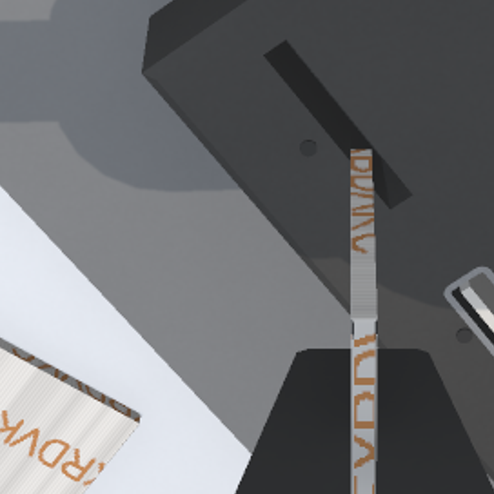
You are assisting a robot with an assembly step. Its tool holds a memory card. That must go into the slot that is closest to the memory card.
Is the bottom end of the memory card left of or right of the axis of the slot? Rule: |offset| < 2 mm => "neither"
neither
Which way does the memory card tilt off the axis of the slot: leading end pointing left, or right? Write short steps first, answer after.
Leading end at (360, 254)
30 mm back along its center line: (363, 431)
If it were straight, that would be at (385, 444)
The difference has a component of 19.6 px left
At about 11.8 px/mm, that's 19.6 / 11.8 = 1.7 mm
Its back end leans asin(1.7 / 30) = 3° that way, so its leading end points right
So: Right
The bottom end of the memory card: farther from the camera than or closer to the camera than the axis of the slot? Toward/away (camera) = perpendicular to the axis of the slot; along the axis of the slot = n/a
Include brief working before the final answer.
Leading end at (360, 254), slot at (339, 126)
Gap along the axis ≈ 22.4 mm
Pushed straight in, it lands at (347, 151)
Its miss has a component of 25.7 px farther from the camera
Scale that way ≈ 7.67 px/mm
Offset = 25.7 / 7.67 = 3.4 mm
So: Farther
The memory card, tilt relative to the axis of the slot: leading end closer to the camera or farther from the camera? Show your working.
If it were straight, the memory card would be seen about 32° from end-on
It's seen about 29° from end-on
Its back end leans 32 - 29 = 3° closer to the camera, so its leading end points farther from the camera
So: Farther
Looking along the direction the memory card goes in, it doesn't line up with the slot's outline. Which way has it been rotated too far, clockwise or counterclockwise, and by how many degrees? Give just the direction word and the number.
clockwise 36
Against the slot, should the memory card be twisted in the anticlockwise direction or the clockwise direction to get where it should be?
anticlockwise
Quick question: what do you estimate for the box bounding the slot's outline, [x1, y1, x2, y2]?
[263, 39, 413, 209]
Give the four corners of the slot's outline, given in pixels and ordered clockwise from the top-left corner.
(263, 55), (286, 39), (413, 195), (390, 209)
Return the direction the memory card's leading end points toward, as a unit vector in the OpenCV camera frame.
[0.00, -0.33, 0.95]
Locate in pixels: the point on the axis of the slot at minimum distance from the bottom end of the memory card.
(352, 227)
